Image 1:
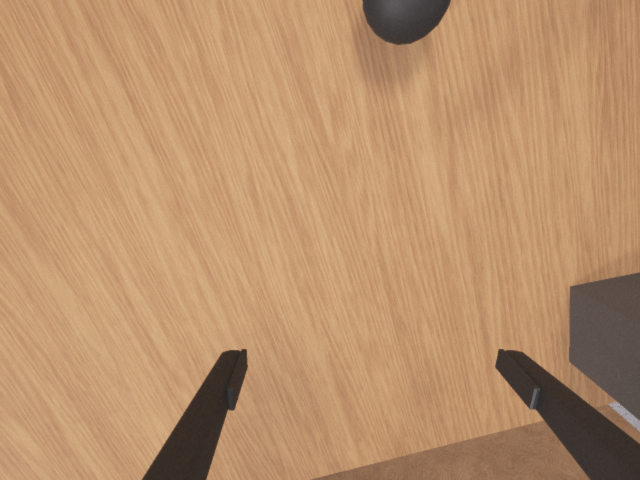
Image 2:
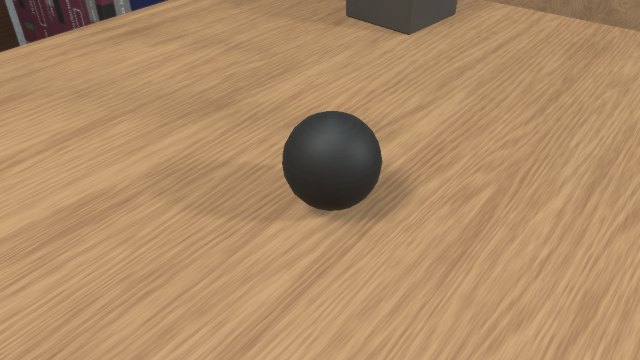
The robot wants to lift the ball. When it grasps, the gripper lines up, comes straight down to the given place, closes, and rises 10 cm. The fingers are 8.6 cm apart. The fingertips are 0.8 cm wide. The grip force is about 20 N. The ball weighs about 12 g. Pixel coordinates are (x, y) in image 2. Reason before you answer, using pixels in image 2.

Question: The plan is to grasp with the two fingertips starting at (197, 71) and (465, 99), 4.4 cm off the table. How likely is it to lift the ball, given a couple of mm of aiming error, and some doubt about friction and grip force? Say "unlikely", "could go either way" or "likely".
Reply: Way in: clear.
Between the pads: nothing. They close 1.1 cm short of it.
Answer: unlikely
